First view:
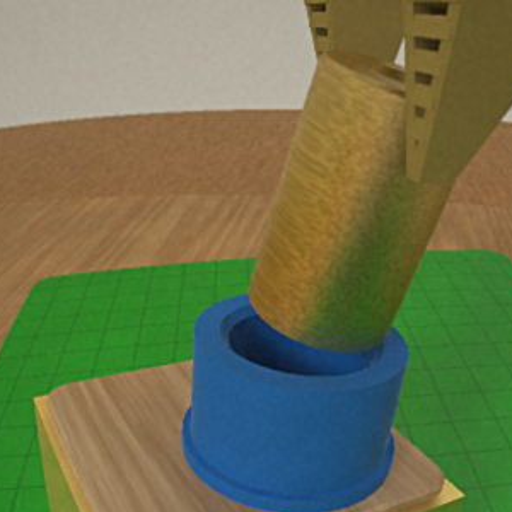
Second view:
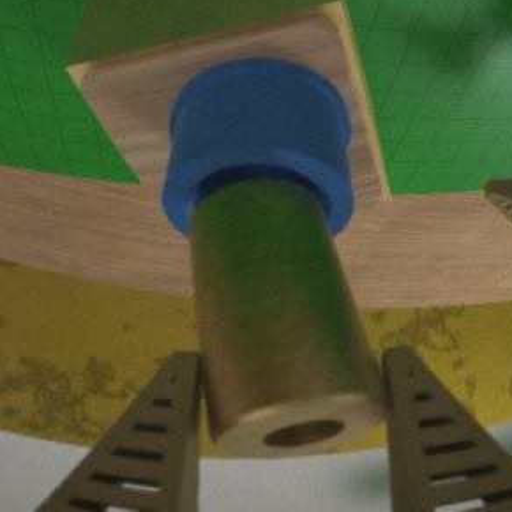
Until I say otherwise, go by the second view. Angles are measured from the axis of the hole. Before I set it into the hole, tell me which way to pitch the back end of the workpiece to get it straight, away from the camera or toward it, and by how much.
Away from the camera by 7°
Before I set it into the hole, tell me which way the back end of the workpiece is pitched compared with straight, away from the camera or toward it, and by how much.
Toward the camera by 7°
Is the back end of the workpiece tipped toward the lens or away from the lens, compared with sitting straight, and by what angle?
Toward the lens, 7°
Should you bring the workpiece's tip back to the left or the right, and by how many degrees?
The right, 10°
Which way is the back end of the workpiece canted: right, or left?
It's canted right.
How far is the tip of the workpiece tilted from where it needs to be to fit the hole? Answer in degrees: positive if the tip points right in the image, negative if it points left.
-10°
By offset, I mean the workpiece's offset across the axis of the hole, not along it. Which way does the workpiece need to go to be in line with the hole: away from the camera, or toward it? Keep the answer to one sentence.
It needs to go away from the camera.
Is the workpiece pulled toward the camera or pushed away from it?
pulled
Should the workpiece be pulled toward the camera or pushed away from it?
pushed
